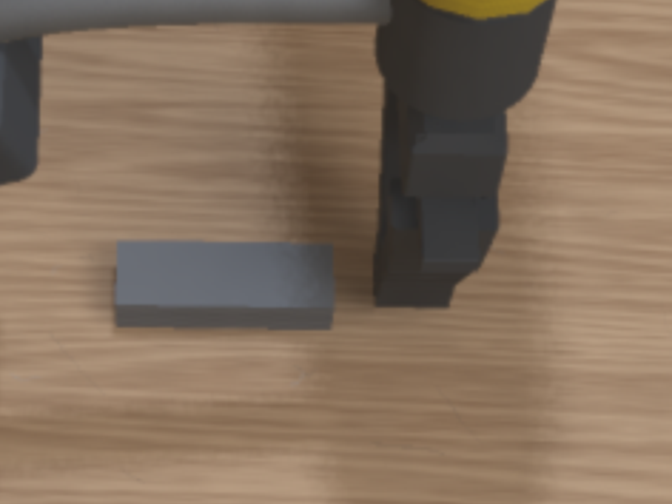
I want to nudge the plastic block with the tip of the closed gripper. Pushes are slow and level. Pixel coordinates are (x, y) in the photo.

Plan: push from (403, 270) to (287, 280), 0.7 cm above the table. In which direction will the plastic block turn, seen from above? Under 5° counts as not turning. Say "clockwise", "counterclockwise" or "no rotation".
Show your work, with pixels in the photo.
In the photo, it goes mostly left.
The center of mass is at (224, 285).
The push's line passes through the center of mass.
Pushing left, through the center of mass, slides it with almost no turn.
Answer: no rotation
